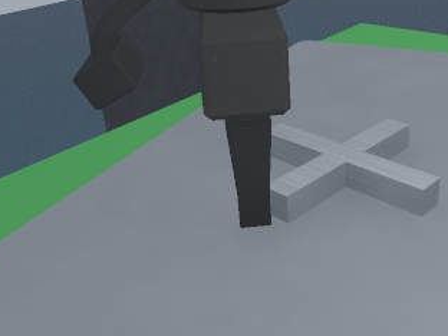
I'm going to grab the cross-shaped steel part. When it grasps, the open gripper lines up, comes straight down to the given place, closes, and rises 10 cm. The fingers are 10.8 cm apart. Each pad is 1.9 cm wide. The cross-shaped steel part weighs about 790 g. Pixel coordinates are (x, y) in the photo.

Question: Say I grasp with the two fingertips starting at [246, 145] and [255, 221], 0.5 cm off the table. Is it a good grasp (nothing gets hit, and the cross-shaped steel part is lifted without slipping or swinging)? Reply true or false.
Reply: false
